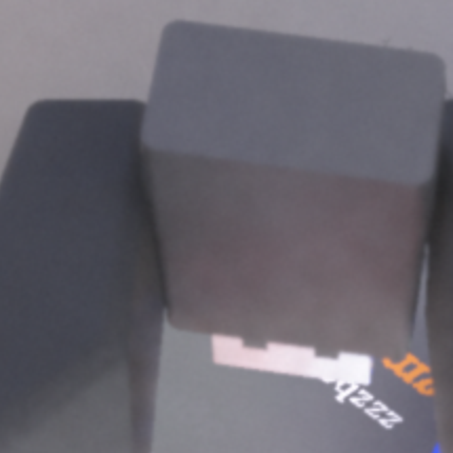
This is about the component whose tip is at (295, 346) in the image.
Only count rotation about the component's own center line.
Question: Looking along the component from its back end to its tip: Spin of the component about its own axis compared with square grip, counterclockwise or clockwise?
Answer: clockwise
